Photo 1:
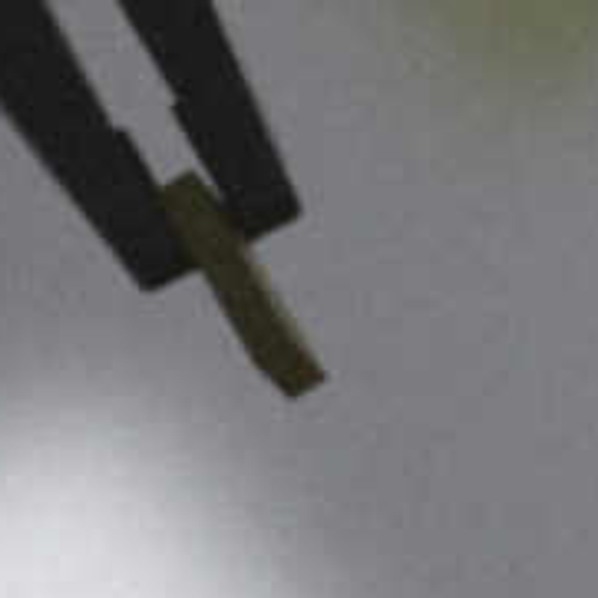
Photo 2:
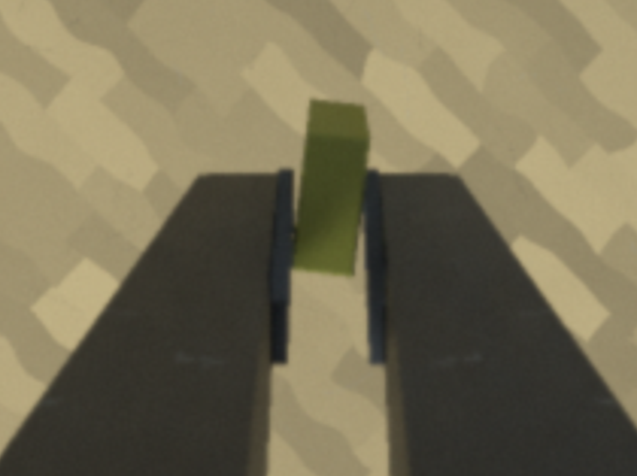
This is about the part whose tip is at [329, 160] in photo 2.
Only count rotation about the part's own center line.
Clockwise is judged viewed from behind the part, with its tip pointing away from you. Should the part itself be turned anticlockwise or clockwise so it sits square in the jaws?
anticlockwise

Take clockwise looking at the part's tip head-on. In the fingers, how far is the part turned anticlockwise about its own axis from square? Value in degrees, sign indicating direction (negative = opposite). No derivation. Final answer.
6.9

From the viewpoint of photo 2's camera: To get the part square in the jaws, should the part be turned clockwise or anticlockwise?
anticlockwise
